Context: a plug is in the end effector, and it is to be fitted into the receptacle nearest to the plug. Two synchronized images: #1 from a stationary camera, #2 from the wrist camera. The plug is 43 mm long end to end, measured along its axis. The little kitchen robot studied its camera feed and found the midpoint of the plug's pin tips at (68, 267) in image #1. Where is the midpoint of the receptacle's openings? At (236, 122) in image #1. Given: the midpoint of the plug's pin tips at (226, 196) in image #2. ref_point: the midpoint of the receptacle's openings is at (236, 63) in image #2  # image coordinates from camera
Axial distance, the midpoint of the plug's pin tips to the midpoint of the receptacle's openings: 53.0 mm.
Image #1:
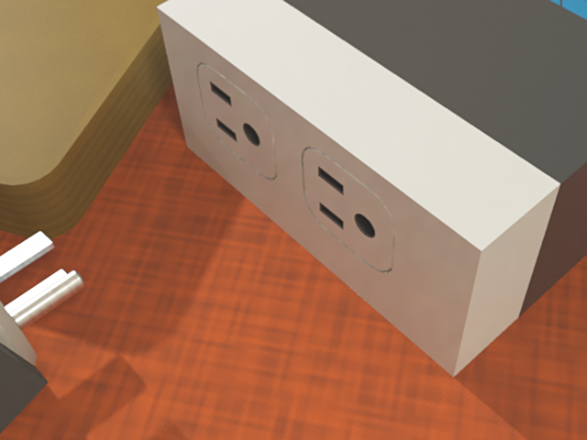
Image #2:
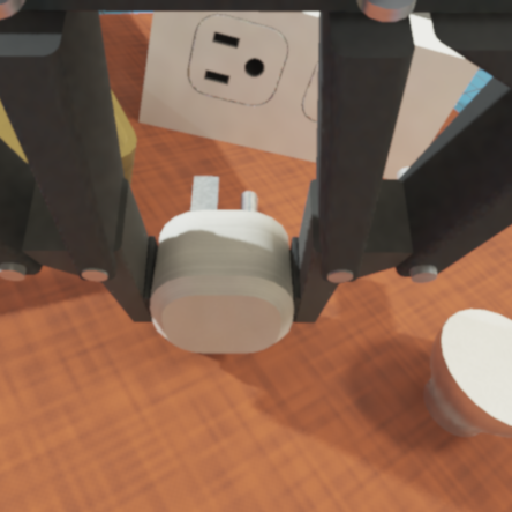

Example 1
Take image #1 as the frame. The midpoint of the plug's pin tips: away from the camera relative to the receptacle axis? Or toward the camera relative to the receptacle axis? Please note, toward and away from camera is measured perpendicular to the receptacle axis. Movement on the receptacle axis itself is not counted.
Away
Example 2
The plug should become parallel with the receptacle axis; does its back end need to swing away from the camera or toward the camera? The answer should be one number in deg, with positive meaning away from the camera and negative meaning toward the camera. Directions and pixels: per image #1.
0.0
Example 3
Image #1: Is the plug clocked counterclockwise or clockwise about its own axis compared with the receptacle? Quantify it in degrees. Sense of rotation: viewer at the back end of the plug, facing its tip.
14.9° counterclockwise
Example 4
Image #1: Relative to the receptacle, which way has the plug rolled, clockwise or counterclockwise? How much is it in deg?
14.9° counterclockwise
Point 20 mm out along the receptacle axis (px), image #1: (172, 163)
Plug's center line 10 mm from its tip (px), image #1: (32, 291)
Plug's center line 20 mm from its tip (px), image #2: (224, 250)
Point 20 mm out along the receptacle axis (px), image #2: (236, 96)
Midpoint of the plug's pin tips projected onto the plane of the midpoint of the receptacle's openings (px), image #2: (230, 92)
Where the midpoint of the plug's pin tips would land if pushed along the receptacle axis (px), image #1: (241, 151)
